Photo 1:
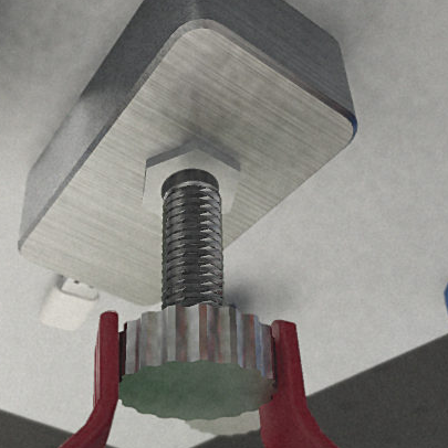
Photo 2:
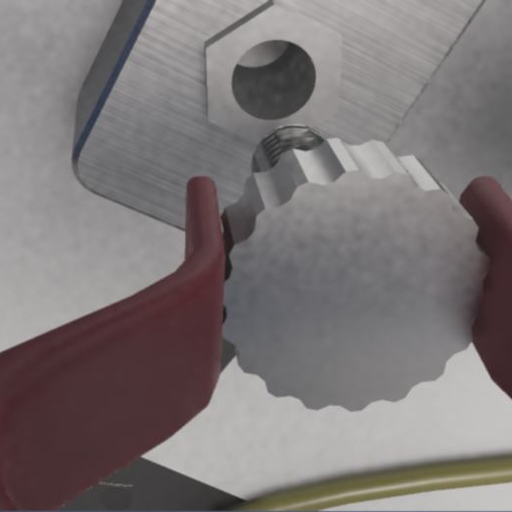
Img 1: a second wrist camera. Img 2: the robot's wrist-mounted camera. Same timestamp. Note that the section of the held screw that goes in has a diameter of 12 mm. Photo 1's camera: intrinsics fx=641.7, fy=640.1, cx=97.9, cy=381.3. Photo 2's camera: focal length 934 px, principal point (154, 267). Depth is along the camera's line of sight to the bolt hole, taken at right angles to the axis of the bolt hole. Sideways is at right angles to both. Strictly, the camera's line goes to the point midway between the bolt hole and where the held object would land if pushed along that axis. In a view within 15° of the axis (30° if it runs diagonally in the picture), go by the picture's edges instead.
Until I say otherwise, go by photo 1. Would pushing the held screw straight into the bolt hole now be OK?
No. Tilt the held screw's rear end 7° toward the viewer, pivoting on its tip. Move the held screw 8.3 mm away from the viewer. Then push it straight in.
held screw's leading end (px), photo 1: (191, 199)
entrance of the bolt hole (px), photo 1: (189, 190)
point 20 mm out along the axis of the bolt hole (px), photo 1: (192, 260)
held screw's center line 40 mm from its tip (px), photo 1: (193, 380)
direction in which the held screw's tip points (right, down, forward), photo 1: [0.05, -0.92, 0.39]
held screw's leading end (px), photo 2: (290, 161)
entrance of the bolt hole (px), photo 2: (273, 80)
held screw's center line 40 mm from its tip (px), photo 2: (349, 287)
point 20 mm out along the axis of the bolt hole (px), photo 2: (294, 137)
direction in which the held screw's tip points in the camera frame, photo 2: [-0.03, -0.44, 0.90]
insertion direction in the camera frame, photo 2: [-0.03, -0.54, 0.84]
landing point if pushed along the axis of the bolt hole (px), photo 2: (279, 130)
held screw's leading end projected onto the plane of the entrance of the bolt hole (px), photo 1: (190, 161)
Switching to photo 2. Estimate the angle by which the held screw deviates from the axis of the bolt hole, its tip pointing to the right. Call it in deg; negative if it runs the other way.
-2
